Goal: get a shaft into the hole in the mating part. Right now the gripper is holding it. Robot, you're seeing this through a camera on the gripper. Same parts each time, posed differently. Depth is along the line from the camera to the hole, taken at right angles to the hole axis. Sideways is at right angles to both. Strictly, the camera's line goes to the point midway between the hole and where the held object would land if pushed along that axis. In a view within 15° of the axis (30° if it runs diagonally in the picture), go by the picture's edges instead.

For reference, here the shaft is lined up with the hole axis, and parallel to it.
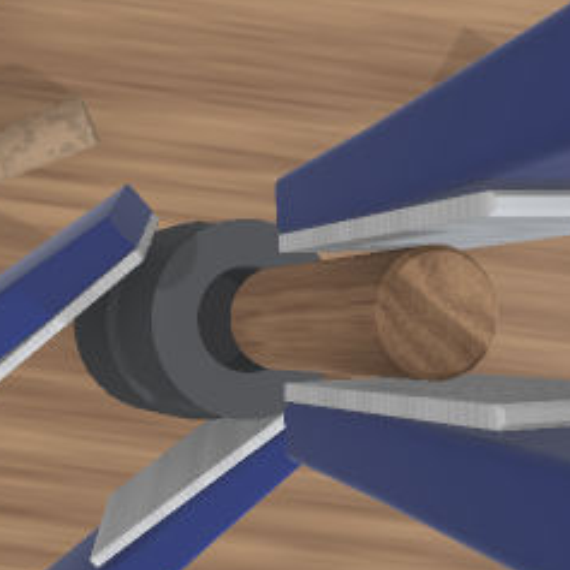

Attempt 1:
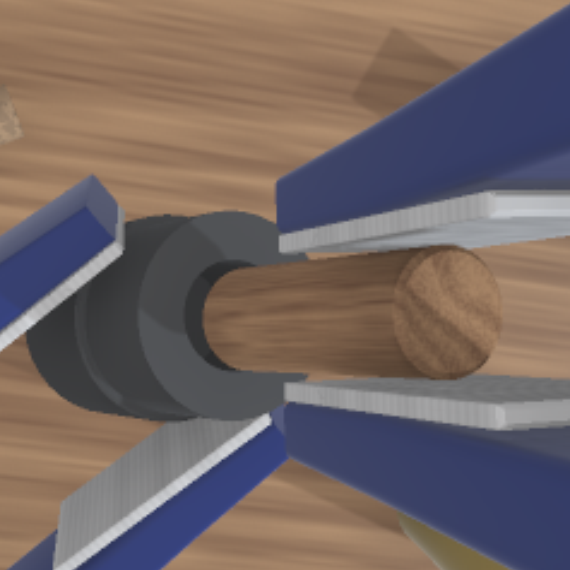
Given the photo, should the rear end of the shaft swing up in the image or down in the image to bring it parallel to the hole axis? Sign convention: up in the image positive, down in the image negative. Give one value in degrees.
0
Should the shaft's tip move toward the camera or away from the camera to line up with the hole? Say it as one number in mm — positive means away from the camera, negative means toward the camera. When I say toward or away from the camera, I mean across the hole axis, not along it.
1
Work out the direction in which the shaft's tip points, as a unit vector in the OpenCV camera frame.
[-0.41, 0.04, 0.91]
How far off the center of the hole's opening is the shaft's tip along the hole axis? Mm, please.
5 mm

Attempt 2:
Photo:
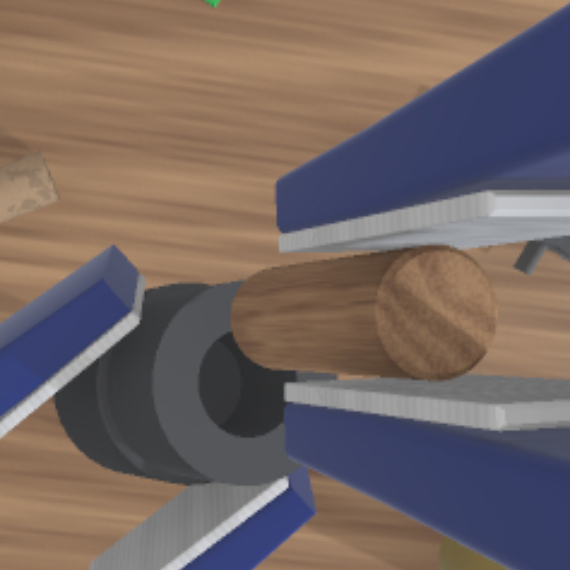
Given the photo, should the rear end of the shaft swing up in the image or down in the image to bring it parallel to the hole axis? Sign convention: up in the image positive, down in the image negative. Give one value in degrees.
2
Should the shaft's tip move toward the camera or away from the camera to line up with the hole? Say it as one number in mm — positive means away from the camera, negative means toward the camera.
-1
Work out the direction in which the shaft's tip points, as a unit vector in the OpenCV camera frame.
[-0.28, 0.03, 0.96]
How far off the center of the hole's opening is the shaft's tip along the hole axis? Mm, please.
9 mm

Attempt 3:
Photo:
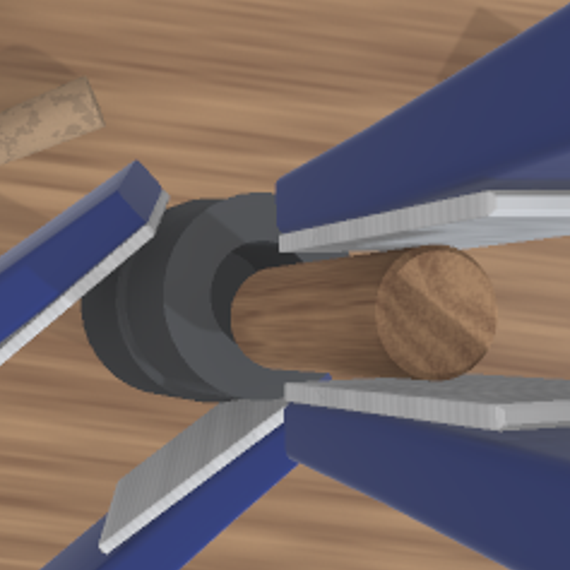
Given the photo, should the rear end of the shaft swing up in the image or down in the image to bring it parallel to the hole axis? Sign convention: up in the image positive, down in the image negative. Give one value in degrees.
0
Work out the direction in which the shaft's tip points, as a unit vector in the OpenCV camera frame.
[-0.28, 0.03, 0.96]
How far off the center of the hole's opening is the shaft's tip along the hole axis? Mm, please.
5 mm

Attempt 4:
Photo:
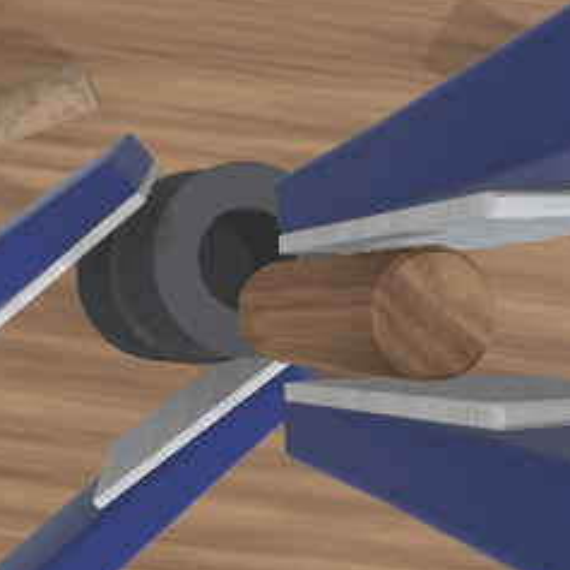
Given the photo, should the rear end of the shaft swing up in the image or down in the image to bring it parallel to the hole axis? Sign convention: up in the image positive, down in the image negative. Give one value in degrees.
1
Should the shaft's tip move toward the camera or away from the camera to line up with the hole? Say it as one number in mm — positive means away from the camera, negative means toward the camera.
1
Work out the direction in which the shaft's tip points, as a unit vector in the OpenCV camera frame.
[-0.25, 0.01, 0.97]
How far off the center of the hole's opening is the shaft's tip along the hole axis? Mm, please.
14 mm

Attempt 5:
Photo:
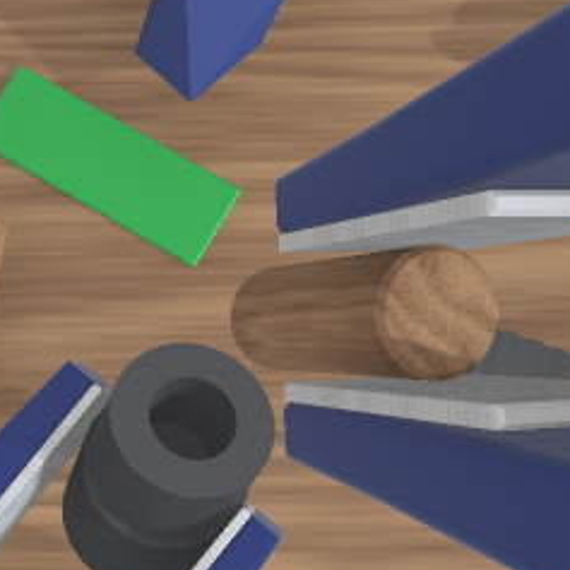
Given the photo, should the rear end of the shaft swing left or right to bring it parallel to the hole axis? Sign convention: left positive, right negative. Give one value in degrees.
18
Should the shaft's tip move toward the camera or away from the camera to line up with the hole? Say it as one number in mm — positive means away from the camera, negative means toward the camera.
6
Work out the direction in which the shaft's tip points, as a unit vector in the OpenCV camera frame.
[-0.28, 0.03, 0.96]
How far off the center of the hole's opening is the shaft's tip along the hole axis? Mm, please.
47 mm

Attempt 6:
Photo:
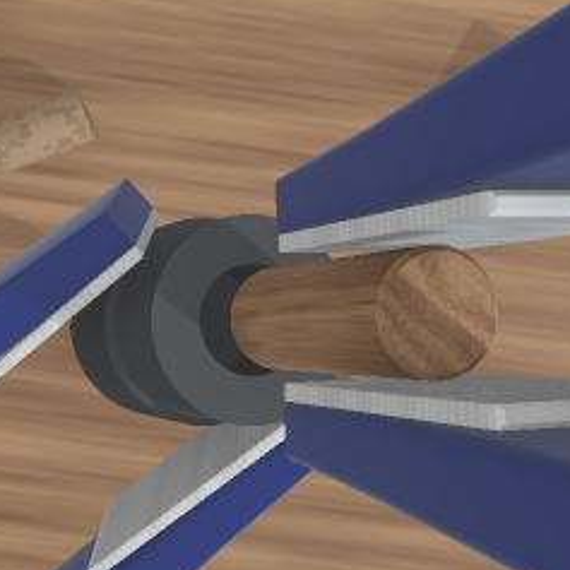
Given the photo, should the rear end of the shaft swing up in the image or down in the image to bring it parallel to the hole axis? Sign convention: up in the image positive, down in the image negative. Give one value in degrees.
0
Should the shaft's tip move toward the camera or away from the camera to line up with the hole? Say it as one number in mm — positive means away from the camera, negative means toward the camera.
-2
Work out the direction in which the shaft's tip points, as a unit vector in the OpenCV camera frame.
[-0.28, 0.03, 0.96]
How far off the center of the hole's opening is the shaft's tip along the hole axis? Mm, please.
3 mm

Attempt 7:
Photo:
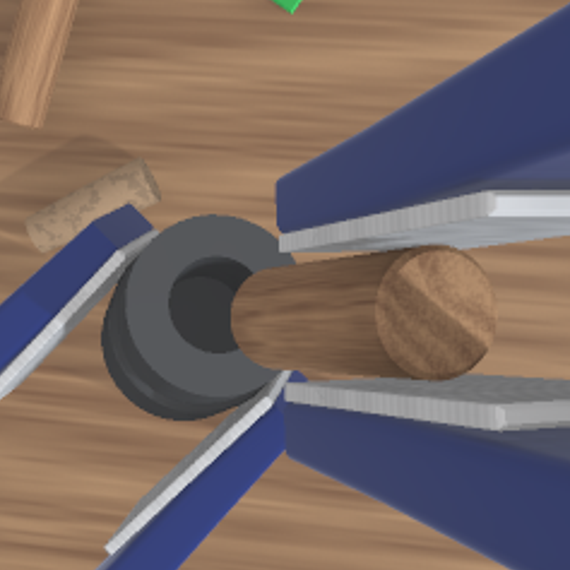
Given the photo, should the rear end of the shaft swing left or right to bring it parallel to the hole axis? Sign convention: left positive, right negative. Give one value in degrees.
11
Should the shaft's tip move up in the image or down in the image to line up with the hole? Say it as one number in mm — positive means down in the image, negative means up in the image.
-6
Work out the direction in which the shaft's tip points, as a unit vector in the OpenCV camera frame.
[-0.28, 0.03, 0.96]
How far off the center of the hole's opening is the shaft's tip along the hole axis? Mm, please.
Can't tell exactly when looking along the axis: about 9 to 30 mm. A look from the side would settle it.
